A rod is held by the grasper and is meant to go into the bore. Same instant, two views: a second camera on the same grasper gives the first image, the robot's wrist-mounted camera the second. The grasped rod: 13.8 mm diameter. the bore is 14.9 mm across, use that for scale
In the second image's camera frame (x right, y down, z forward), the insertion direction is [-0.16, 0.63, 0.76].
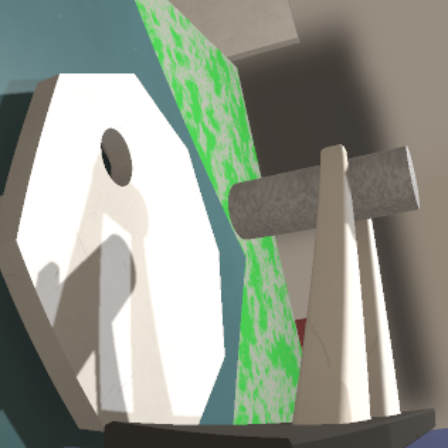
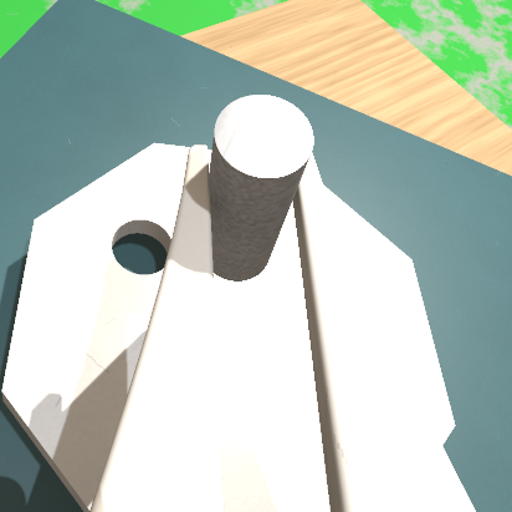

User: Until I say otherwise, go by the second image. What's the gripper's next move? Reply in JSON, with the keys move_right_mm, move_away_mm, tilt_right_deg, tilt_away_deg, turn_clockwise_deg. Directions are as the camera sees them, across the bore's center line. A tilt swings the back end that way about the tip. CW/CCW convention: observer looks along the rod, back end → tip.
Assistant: {"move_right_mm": -18.7, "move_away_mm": 8.3, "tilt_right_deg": 6, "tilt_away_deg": 10, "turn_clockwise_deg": 0}
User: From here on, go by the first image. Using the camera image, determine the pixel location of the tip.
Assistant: (242, 211)
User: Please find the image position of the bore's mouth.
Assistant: (117, 157)
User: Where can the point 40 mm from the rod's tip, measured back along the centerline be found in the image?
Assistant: (410, 178)
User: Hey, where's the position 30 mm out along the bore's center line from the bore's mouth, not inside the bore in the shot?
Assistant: (229, 126)
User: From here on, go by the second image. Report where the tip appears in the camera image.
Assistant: (235, 247)
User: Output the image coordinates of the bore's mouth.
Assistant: (142, 246)
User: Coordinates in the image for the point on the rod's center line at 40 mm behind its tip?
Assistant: (263, 137)
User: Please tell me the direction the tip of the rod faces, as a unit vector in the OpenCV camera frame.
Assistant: [0.00, 0.54, 0.84]
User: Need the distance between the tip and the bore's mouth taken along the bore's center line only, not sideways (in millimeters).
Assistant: 27 mm
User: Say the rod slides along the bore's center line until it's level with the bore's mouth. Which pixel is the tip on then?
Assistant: (206, 305)
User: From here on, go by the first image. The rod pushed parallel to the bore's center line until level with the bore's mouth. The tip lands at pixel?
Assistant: (143, 232)
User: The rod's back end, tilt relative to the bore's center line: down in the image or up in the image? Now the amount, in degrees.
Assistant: Down, 1°
